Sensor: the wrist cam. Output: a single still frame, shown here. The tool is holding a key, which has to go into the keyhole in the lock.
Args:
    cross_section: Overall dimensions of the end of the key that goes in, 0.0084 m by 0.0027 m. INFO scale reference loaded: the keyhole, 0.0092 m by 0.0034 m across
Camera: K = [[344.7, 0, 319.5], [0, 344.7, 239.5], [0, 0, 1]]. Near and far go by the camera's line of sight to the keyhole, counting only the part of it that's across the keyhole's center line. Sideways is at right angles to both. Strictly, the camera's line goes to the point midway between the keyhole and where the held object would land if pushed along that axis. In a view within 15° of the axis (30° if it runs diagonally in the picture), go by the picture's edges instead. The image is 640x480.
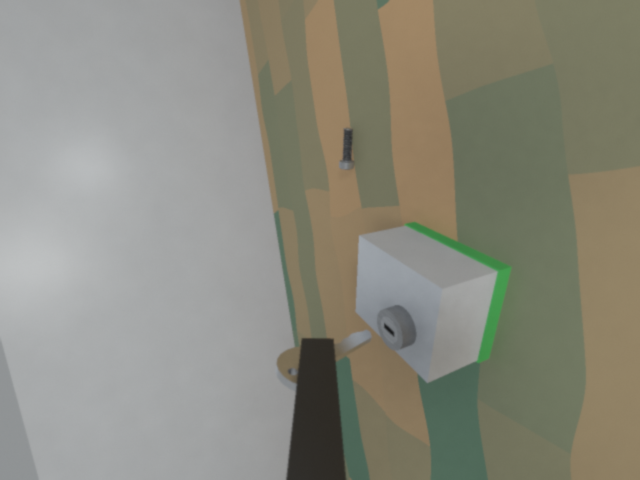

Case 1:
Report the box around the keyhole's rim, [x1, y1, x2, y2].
[383, 322, 394, 337]
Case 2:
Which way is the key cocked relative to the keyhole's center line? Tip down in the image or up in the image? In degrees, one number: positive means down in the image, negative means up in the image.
-7
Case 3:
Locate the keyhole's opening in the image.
[389, 329]
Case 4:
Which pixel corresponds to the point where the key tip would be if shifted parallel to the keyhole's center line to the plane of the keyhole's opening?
[389, 325]
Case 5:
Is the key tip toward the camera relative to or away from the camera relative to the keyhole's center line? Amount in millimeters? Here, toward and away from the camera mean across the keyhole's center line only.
Toward, 2.1 mm
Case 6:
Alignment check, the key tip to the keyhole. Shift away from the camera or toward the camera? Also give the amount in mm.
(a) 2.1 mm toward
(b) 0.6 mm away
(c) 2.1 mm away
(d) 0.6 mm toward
c
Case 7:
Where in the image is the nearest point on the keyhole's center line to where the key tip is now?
[367, 337]
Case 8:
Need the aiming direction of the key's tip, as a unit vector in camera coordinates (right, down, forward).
[0.69, -0.13, 0.71]
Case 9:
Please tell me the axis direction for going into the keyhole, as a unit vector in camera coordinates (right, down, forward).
[0.90, -0.18, 0.41]
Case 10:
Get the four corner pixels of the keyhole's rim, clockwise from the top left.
[384, 322], [394, 332], [394, 337], [383, 327]
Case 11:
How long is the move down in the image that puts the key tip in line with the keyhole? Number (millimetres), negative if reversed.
2.0
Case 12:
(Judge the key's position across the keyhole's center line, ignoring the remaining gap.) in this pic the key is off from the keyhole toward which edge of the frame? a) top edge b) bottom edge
a
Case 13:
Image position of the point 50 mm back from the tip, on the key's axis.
[296, 373]
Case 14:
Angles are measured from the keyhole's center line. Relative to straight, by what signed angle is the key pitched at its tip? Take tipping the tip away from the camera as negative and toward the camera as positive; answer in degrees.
-21°
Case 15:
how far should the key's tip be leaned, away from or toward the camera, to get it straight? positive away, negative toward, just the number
-21°
